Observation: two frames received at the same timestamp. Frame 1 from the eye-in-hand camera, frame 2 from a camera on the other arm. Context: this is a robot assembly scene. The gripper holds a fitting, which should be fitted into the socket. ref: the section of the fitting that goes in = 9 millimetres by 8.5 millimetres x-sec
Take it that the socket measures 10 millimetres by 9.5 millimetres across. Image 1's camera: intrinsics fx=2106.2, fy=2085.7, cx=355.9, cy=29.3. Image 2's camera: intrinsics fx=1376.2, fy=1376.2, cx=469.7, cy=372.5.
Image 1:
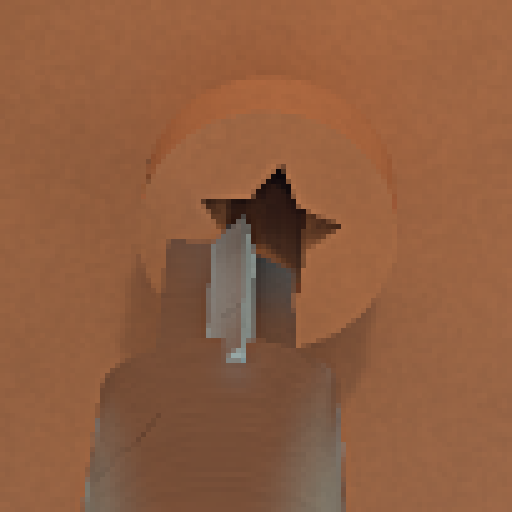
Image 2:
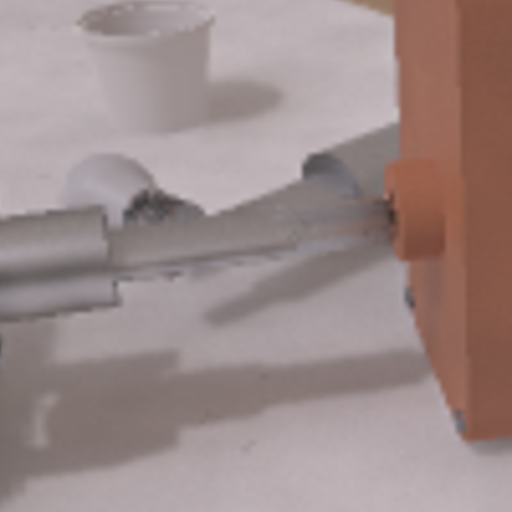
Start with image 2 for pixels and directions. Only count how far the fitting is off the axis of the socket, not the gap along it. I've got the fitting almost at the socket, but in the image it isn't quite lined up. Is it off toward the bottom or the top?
bottom
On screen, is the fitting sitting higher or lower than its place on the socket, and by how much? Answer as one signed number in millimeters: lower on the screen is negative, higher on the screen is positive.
-0.8 mm
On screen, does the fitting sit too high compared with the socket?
No
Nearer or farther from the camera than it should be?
farther
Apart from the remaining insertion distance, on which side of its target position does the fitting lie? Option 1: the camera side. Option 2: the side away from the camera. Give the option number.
2
